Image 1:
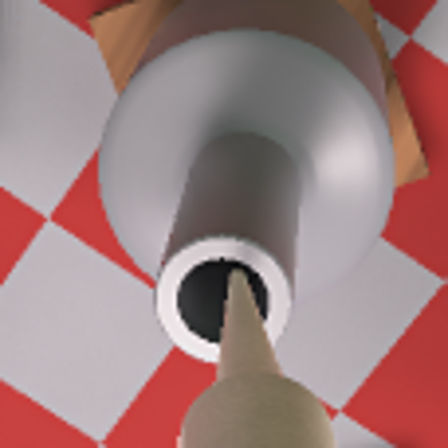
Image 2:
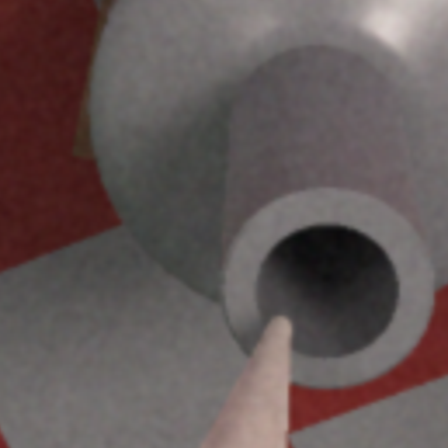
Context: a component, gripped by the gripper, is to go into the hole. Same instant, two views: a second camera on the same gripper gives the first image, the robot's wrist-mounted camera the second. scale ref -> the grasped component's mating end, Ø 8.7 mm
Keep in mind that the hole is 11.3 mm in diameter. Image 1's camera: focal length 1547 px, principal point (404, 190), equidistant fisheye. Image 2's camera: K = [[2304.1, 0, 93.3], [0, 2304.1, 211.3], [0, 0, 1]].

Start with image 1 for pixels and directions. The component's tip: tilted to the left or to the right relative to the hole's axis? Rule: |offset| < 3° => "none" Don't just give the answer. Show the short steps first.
Tip at (237, 276)
30 mm back along its center line: (248, 371)
If it were straight, that would be at (221, 381)
The difference has a component of 25.2 px to the right
At about 9.97 px/mm, that's 25.2 / 9.97 = 2.5 mm
Its tail end leans asin(2.5 / 30) = 5° that way, so its tip points to the left
Answer: left

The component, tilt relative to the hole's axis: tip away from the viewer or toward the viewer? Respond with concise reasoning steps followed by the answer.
If it were straight, the component would be seen about 21° from end-on
It's seen about 19° from end-on
Its tail end leans 21 - 19 = 2° toward the viewer, so its tip points away from the viewer
Answer: away

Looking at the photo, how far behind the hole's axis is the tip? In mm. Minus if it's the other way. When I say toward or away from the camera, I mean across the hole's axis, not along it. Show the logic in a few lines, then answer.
Image 1: tip at (237, 276), hole at (223, 301)
Image 2: tip at (279, 327), hole at (327, 291)
Let g be the gap along the axis, d the offset away from image 1's camera, and s the offset to the right in image 1
s ≈ 1.2 mm
In image 1 it looks -3.2 mm out along the axis: 0.37 g + 0.93 d - 0.01 s = -3.2
In image 2 it looks 2.5 mm out along the axis: 0.34 g - 0.66 d - 0.67 s = 2.5
Solving: g = 1.7 mm, d = -4.1 mm
Answer: -4.1
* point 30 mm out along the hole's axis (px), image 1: (204, 408)
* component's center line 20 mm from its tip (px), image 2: (253, 421)
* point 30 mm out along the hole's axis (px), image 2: (337, 445)
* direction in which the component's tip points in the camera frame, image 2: [0.17, -0.29, 0.94]
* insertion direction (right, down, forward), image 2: [0.07, -0.31, 0.95]
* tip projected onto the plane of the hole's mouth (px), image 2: (279, 319)
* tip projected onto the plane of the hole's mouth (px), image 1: (238, 271)

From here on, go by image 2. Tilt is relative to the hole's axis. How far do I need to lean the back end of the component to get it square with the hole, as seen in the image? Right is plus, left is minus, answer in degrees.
5°

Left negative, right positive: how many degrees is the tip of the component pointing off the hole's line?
5°
